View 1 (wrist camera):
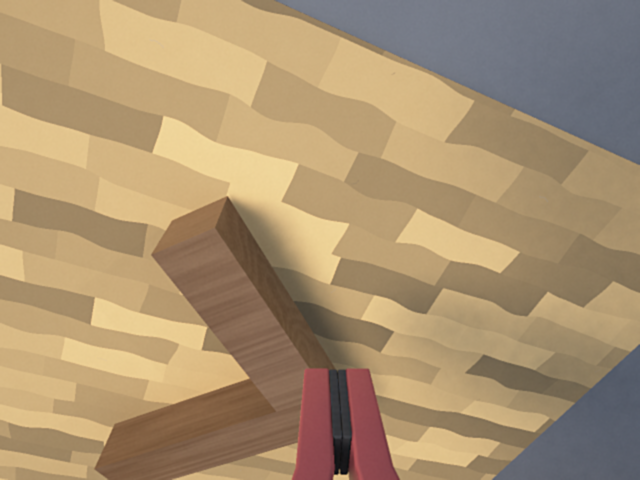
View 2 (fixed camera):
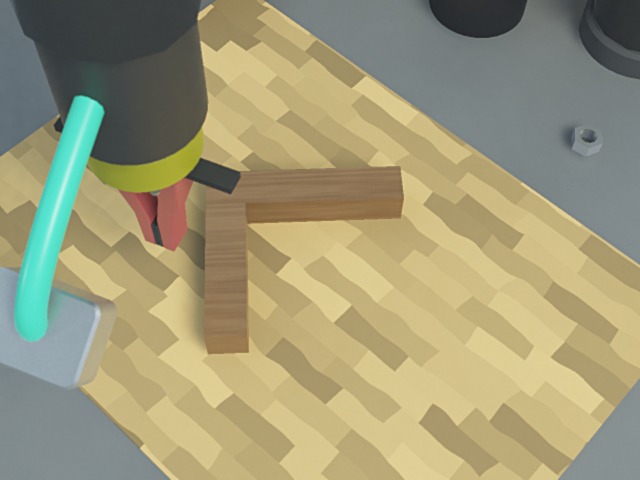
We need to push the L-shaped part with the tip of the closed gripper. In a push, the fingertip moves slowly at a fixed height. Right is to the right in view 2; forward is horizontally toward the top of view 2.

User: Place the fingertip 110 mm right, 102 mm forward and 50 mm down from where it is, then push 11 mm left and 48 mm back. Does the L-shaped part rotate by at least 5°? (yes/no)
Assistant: yes
